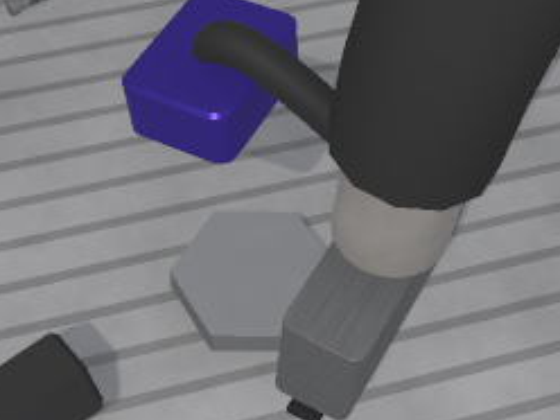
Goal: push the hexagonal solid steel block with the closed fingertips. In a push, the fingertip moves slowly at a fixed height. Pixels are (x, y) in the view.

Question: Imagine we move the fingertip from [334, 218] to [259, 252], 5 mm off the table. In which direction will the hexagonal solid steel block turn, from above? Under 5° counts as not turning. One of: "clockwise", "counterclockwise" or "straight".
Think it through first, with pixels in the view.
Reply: In the view, it goes mostly left.
The center of mass is at [254, 279].
The push's line passes above the center of mass.
Pushing left, above the center of mass, turns it counterclockwise.
Answer: counterclockwise
